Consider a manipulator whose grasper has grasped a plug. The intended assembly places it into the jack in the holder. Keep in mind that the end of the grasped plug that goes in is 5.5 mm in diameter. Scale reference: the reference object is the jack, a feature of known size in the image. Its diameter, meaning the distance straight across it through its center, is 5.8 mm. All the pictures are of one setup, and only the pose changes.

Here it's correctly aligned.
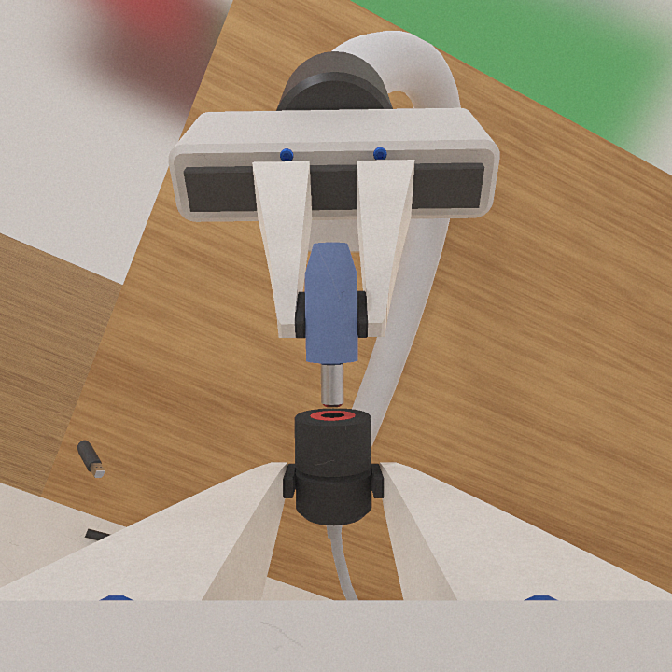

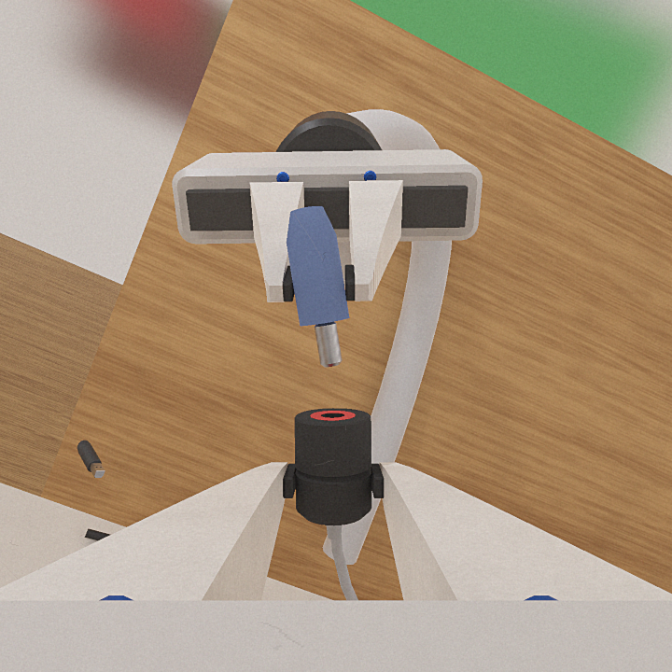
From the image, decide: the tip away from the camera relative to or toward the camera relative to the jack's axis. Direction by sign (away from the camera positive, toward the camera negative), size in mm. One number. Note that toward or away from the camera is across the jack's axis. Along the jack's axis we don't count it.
5
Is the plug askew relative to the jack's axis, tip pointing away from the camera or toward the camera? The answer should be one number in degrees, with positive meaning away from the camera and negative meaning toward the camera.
0
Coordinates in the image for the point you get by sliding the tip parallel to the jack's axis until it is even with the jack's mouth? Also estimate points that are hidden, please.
(332, 411)

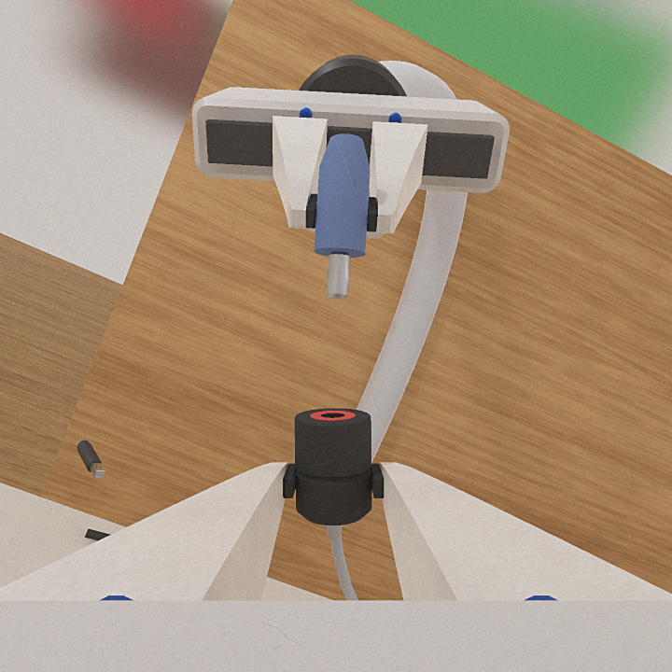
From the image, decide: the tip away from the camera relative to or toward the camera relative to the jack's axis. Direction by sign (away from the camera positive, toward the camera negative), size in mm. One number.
2
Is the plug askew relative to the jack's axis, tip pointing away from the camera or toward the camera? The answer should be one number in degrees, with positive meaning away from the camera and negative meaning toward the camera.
-6
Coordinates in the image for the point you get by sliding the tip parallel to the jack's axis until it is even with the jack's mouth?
(338, 413)

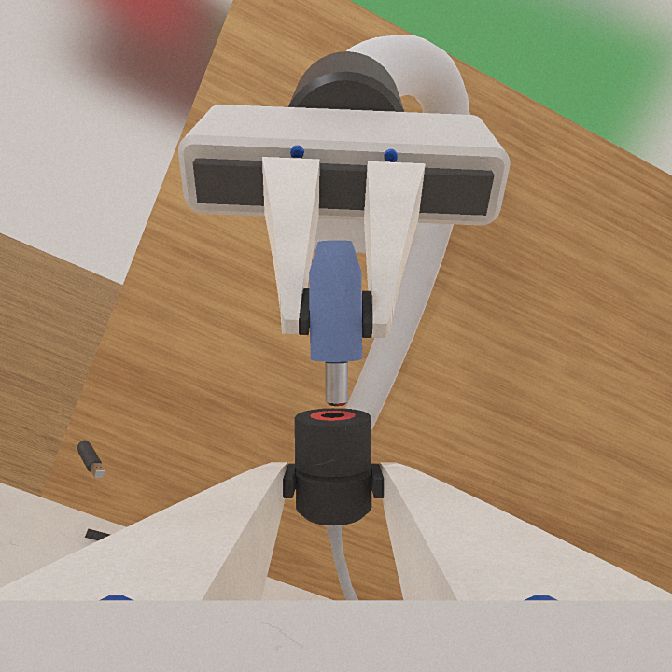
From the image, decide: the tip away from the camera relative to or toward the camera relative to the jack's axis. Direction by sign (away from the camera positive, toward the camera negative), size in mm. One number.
0
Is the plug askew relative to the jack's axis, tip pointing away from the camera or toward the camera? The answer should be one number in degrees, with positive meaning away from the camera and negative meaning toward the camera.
0
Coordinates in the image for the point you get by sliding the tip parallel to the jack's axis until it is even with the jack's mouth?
(337, 415)

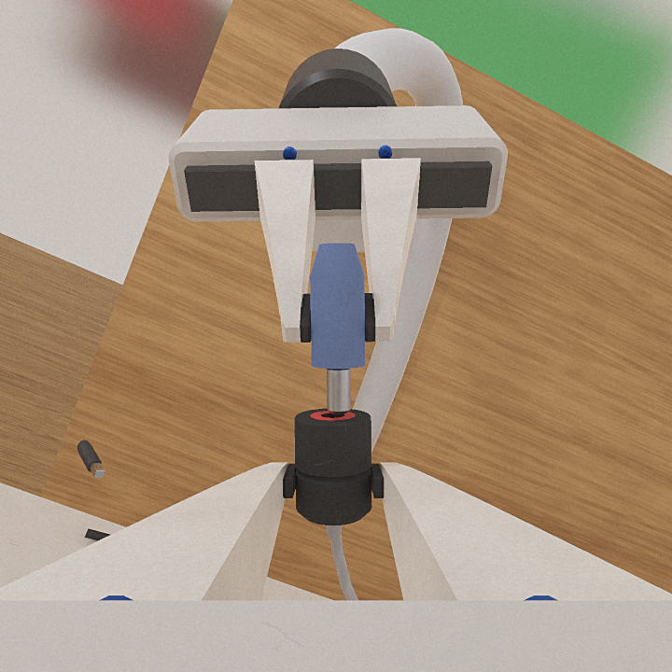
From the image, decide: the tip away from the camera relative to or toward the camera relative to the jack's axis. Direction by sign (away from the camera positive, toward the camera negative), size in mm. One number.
-5
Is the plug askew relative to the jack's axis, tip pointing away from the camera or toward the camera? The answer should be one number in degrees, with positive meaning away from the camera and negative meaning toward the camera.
0
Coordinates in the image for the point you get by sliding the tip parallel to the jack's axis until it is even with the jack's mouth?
(338, 419)

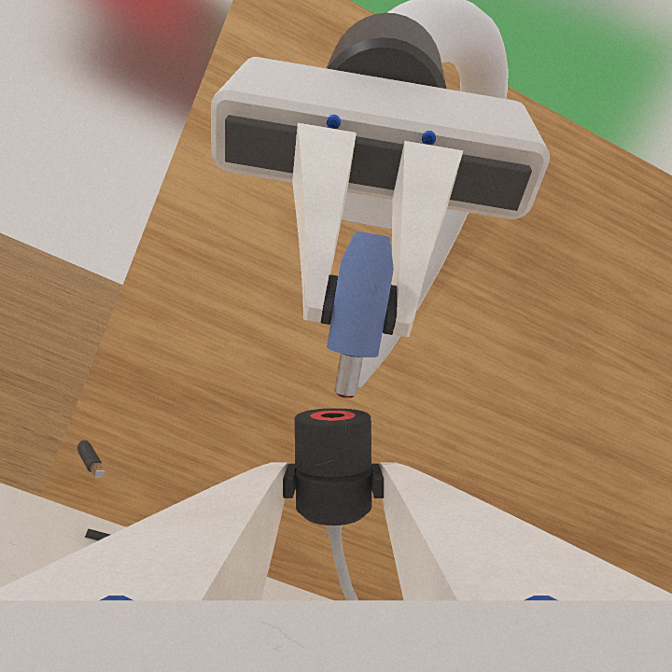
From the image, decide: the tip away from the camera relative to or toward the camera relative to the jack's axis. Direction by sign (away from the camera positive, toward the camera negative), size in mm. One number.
0
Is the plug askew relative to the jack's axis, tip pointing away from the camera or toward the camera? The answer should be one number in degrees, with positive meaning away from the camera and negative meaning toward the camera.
5
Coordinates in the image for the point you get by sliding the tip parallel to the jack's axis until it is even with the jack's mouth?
(345, 415)

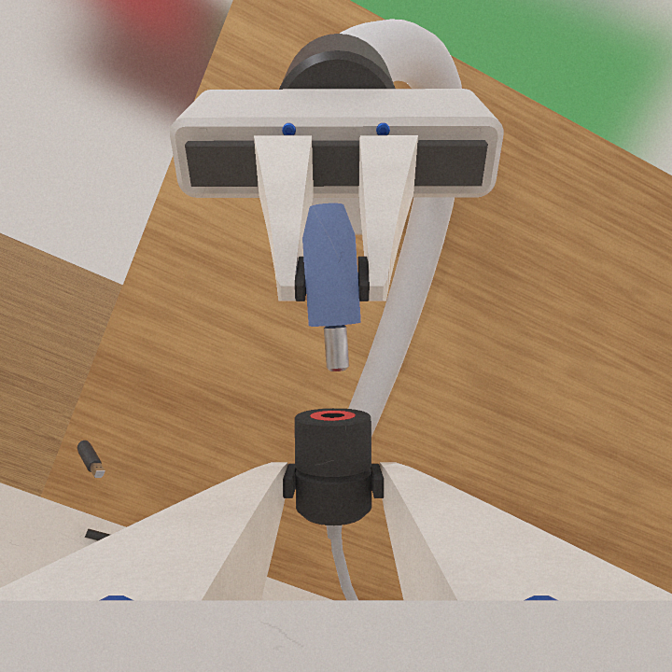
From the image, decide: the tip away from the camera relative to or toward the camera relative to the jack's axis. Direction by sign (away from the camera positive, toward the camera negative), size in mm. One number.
-1
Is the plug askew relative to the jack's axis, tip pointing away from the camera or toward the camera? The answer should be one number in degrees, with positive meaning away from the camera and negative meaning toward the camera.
0
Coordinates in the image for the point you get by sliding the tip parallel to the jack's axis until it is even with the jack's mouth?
(338, 416)
